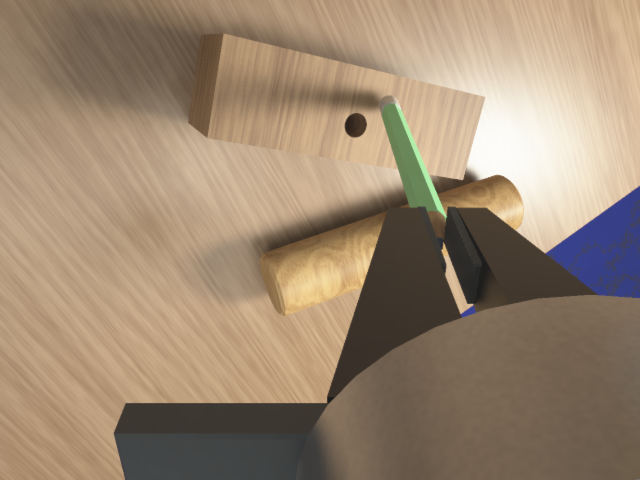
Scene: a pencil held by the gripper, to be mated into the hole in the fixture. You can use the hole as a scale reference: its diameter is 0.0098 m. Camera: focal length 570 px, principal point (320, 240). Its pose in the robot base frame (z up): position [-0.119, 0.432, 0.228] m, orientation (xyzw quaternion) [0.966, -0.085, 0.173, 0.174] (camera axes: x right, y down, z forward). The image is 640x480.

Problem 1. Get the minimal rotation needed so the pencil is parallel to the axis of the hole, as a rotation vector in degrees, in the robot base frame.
[-8, 22, 0]
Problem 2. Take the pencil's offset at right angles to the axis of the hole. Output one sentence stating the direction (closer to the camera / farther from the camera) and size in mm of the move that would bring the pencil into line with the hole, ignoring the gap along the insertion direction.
Move it 9.9 mm closer to the camera.
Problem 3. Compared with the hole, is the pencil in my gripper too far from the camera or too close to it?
It's too far from the camera.
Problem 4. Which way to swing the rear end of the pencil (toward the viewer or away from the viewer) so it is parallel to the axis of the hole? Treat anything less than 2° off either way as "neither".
away
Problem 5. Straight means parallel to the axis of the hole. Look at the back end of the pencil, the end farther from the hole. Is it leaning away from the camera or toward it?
Toward it
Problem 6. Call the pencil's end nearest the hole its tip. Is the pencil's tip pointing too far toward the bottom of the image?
No
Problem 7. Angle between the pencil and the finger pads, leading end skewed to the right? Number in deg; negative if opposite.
0
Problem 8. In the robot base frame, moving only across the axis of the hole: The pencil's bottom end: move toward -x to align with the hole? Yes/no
yes
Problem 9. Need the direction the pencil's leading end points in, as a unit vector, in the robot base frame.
[0.37, 0.14, -0.92]
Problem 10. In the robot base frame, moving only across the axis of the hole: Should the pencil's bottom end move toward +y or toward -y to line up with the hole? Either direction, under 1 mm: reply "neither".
-y
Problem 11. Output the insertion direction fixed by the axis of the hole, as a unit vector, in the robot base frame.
[0.00, 0.00, -1.00]
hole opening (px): (355, 125)
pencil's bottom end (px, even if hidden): (388, 104)
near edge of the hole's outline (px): (344, 122)
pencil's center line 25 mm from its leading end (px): (395, 124)
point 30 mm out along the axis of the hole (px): (391, 136)
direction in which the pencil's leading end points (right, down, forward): [0.00, -0.49, 0.87]
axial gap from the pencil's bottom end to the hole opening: 3.3 mm
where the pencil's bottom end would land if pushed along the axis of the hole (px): (384, 103)
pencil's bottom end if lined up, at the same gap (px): (359, 126)
